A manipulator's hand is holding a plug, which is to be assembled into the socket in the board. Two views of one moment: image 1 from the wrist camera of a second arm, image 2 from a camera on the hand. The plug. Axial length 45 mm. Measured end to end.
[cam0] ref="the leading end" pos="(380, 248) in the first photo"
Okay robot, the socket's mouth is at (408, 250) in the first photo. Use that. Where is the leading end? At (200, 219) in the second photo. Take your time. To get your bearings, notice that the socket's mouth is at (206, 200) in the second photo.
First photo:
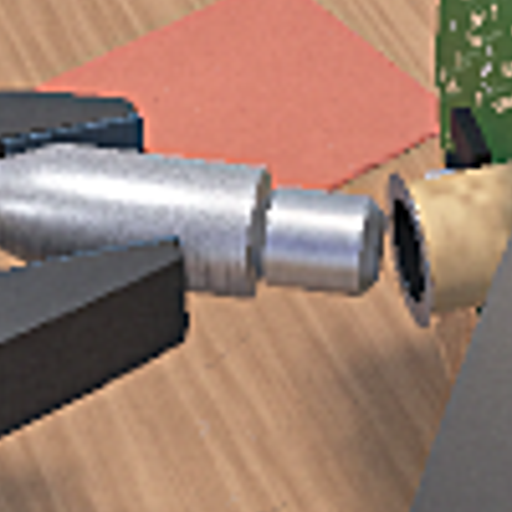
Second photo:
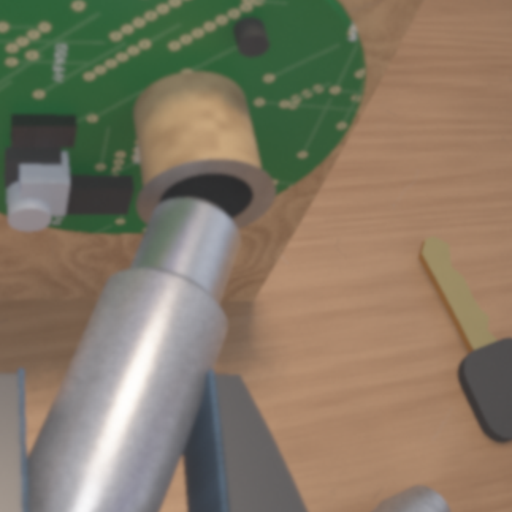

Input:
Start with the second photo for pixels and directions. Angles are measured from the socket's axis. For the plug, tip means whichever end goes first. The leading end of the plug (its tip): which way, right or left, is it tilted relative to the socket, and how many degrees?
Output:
Right, 23°
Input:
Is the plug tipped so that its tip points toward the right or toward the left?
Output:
Its tip points toward the right.
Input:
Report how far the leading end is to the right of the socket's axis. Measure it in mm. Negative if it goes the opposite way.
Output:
-1.1
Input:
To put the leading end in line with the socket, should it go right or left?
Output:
right
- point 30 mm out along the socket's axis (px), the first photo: (148, 301)
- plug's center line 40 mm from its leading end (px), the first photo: (38, 206)
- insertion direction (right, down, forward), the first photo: [0.96, -0.18, 0.21]
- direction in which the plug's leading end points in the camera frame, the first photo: [0.99, 0.12, -0.10]
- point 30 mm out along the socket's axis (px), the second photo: (237, 425)
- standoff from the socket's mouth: 2.9 mm
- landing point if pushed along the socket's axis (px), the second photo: (197, 200)
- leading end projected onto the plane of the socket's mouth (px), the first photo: (405, 243)
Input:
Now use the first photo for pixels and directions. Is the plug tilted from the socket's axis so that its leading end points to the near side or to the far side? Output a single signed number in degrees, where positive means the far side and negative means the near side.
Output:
-18
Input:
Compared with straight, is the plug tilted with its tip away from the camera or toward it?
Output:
It's tilted with its tip toward the camera.
